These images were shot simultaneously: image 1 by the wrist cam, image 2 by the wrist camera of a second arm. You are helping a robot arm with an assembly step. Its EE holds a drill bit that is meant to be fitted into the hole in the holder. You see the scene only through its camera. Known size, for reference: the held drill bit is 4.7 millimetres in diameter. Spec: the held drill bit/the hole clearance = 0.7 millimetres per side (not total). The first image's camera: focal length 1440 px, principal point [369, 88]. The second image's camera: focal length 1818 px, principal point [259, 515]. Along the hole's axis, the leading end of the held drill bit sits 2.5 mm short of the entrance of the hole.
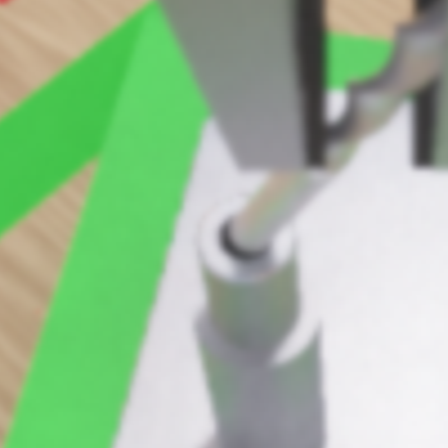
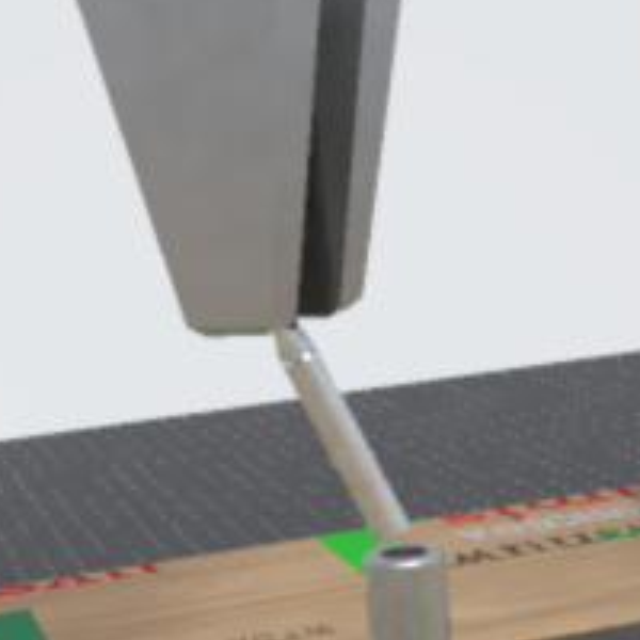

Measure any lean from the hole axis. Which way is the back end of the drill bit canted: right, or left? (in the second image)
It's canted left.

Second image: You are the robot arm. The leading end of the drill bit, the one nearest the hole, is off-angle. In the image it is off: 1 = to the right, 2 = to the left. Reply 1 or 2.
1

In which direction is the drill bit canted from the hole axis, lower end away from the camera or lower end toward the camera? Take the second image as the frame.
Away
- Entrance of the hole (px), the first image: [246, 235]
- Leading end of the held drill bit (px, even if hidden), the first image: [251, 230]
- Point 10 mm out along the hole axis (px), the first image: [238, 183]
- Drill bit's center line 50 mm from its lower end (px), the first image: [414, 51]
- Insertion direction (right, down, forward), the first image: [0.00, 0.60, 0.80]
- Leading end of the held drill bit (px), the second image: [393, 534]
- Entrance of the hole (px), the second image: [404, 552]
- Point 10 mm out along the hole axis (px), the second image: [398, 475]
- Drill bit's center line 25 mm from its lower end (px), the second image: [303, 365]
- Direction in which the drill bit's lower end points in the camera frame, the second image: [0.46, 0.83, 0.33]
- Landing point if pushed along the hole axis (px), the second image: [395, 553]
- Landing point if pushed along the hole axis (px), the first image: [253, 242]
